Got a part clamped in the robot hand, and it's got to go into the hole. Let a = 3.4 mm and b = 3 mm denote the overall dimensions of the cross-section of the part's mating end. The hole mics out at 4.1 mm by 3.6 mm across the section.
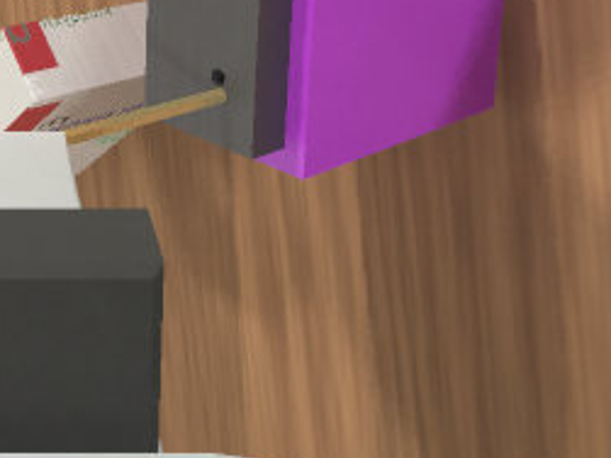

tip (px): (221, 95)
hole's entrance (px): (218, 77)
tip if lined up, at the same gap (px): (217, 77)
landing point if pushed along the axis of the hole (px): (222, 94)
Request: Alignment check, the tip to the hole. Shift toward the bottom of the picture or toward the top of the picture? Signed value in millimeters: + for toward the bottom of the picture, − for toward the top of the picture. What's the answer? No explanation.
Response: -3.7
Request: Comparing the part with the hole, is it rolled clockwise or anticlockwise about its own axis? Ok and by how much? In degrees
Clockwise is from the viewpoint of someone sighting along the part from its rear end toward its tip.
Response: Can't tell exactly from this view: somewhere between 19° clockwise and 30° anticlockwise. I'd look again from closer, or from another side.
